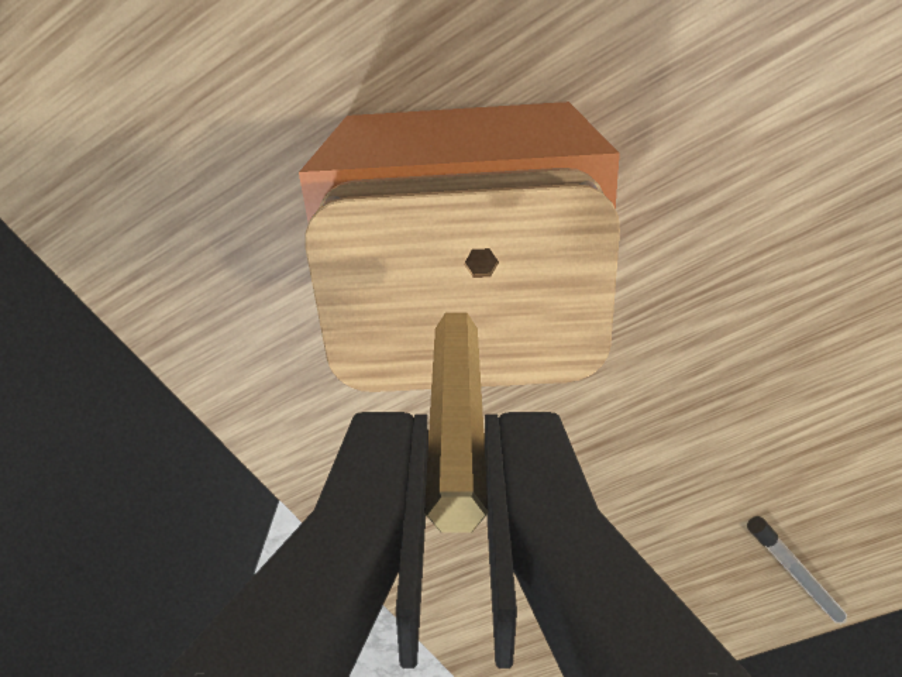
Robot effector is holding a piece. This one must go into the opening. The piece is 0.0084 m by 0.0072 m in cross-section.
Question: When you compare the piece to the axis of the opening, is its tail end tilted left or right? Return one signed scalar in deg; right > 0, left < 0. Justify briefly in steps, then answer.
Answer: Tip at [456, 327]
30 mm back along its center line: [456, 420]
If it were straight, that would be at [456, 420]
The difference has a component of 0.0 px left
At about 6.44 px/mm, that's 0.0 / 6.44 = 0.0 mm
Its tail end leans asin(0.0 / 30) = 0° that way
Answer: 0
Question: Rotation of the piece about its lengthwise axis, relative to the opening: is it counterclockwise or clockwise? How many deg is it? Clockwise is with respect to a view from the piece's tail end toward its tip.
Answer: 3 degrees clockwise
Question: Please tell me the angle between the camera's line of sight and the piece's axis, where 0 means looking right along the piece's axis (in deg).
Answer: 29
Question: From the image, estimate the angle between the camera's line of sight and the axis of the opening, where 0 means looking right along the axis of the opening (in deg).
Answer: 23
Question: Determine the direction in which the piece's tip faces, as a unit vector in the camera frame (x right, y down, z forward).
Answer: [0.00, -0.50, 0.87]
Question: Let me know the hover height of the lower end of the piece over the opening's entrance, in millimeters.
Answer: 31.7
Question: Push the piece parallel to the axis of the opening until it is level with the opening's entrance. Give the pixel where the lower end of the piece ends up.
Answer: [456, 264]
